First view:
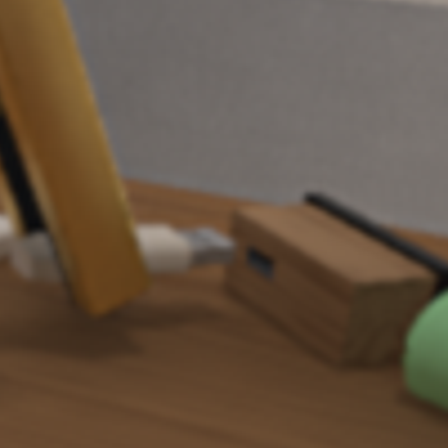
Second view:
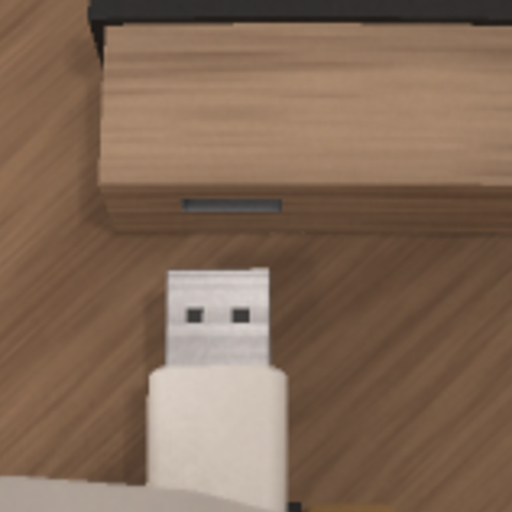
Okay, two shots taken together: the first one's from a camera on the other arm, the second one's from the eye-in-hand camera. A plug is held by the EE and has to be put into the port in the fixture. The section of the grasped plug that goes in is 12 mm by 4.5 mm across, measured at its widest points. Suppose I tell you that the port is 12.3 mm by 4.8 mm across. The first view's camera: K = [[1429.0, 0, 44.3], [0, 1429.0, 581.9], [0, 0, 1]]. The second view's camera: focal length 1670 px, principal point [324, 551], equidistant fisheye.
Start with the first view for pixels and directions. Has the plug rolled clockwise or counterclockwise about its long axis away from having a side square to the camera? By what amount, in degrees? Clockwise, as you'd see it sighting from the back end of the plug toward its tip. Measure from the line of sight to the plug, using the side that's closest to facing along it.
Unclear from this view: probably between 45.0° clockwise and 6.0° clockwise. A closer look or another angle would help.
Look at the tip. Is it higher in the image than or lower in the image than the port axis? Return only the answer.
Higher
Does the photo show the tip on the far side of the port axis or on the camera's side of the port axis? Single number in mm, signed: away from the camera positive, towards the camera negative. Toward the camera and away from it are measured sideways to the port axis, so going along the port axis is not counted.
0
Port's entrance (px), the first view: [260, 261]
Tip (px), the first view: [222, 245]
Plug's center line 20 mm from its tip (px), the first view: [143, 251]
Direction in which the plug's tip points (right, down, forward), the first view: [0.92, -0.15, 0.36]
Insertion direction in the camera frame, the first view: [0.92, -0.15, 0.36]
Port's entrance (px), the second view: [231, 205]
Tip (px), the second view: [219, 273]
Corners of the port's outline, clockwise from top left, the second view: [180, 199], [282, 198], [282, 211], [183, 212]
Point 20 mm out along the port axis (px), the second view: [229, 365]
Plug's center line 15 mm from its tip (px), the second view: [217, 398]
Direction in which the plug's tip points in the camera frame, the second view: [0.00, -0.99, 0.13]
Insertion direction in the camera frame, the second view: [0.00, -0.99, 0.12]
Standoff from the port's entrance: 10 mm
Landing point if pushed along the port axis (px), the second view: [221, 194]
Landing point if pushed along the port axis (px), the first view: [260, 243]
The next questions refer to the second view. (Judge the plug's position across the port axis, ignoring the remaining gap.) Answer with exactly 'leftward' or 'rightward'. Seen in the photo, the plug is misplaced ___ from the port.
leftward
